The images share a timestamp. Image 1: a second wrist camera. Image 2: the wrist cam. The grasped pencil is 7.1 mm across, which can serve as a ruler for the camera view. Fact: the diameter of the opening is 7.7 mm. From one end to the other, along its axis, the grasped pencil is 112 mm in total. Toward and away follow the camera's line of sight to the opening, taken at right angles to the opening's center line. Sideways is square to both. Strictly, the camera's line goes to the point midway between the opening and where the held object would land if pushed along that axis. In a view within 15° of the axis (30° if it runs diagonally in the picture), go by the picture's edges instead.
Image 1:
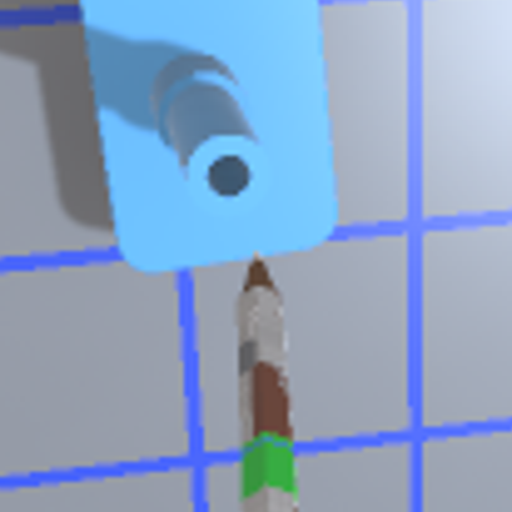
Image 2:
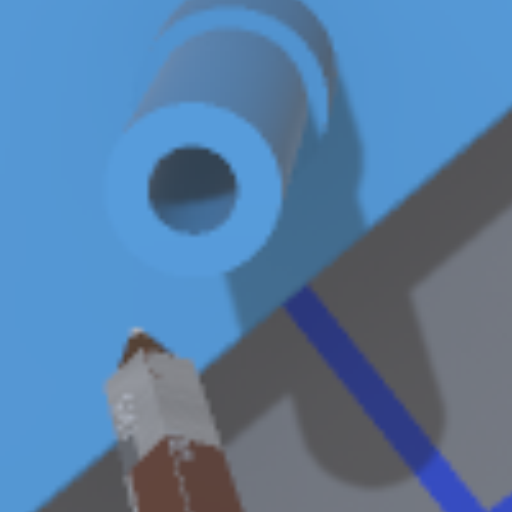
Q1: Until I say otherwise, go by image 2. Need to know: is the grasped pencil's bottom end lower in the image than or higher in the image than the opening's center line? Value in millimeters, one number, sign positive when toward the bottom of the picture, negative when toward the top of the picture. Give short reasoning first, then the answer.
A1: Leading end at (136, 332), opening at (192, 190)
Gap along the axis ≈ 40.8 mm
Pushed straight in, it lands at (190, 205)
Its miss has a component of 15.6 px toward the bottom of the picture
Scale that way ≈ 11.47 px/mm
Offset = 15.6 / 11.47 = 1.4 mm
Final answer: 1.4
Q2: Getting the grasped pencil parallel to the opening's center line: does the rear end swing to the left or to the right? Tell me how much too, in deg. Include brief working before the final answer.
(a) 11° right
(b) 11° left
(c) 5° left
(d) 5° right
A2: Leading end at (136, 332)
30 mm back along its center line: (173, 463)
If it were straight, that would be at (82, 458)
The difference has a component of 89.7 px to the right
At about 15.87 px/mm, that's 89.7 / 15.87 = 5.7 mm
Its rear end leans asin(5.7 / 30) = 11° that way, so its leading end points to the left
Final answer: b
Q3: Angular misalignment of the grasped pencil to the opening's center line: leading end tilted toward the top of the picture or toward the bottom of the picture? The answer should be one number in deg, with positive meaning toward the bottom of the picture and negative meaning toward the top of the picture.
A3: -1
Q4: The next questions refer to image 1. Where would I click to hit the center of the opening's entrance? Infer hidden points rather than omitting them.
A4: (228, 176)
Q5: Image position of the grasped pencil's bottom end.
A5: (256, 251)
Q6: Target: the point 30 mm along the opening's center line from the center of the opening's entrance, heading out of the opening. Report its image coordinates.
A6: (253, 233)
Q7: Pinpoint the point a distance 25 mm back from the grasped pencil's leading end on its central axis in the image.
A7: (261, 342)
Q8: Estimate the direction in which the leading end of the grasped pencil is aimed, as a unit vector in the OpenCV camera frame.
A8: [-0.04, -0.50, 0.87]
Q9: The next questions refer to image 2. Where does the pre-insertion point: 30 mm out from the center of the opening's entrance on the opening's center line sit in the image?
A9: (155, 277)
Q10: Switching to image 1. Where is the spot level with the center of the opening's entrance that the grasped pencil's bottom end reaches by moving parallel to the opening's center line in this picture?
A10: (223, 171)
